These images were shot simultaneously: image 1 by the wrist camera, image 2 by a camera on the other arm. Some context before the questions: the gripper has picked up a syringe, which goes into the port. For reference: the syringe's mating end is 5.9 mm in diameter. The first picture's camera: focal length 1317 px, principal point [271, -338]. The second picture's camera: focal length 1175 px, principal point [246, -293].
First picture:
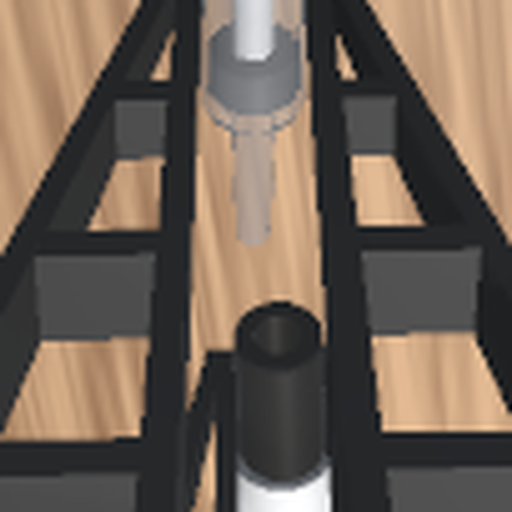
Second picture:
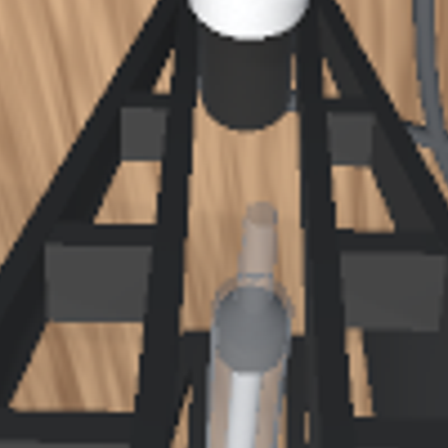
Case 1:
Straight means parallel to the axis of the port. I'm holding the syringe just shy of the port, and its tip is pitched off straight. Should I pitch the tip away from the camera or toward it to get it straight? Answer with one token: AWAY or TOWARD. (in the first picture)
TOWARD

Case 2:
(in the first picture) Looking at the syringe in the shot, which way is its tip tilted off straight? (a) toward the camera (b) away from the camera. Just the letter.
b

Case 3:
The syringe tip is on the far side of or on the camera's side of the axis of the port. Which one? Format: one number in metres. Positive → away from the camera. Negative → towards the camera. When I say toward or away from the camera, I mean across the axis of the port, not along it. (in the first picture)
-0.0039

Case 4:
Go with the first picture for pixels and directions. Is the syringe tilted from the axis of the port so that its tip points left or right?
left

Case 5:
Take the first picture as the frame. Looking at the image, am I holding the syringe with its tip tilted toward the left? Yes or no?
Yes
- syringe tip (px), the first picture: [253, 232]
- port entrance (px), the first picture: [278, 334]
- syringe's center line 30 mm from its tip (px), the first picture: [253, 53]
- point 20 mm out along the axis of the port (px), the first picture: [274, 222]
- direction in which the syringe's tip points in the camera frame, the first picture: [0.00, 0.93, 0.38]
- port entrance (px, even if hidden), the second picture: [245, 95]
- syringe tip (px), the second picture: [261, 213]
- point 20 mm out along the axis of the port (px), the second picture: [242, 182]
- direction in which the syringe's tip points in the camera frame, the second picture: [0.05, -0.88, -0.48]
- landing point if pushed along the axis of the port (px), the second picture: [265, 118]
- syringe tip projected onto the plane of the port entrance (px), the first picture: [258, 357]
